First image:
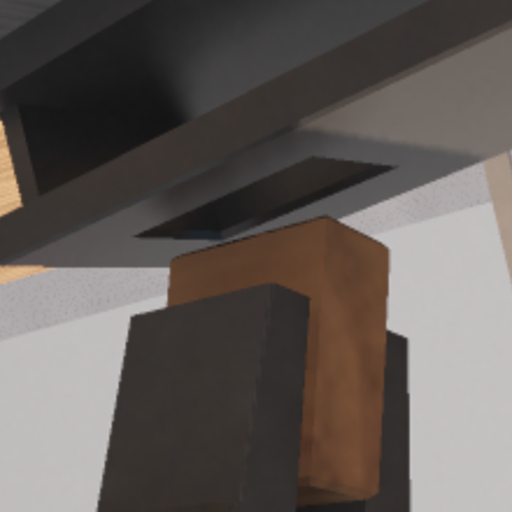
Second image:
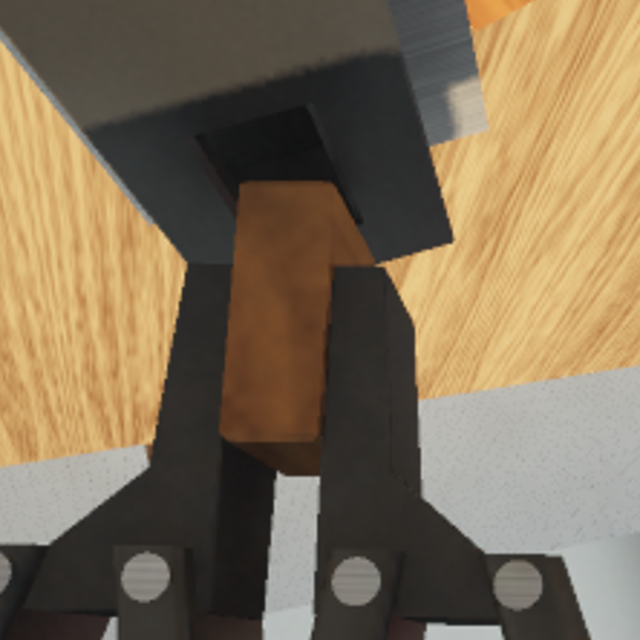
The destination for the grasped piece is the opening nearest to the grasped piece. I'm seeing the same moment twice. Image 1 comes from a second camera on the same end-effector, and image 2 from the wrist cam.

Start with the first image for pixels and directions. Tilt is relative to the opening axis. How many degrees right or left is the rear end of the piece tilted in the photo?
16° left.
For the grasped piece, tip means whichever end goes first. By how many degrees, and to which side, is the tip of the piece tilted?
16° to the right
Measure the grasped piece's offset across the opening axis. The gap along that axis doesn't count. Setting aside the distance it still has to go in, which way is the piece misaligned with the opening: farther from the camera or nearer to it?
Farther
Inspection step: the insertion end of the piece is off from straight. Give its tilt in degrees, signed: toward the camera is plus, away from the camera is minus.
-10°
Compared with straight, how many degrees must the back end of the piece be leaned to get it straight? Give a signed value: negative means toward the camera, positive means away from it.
+10°
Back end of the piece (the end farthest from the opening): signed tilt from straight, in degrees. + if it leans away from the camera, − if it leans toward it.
-10°
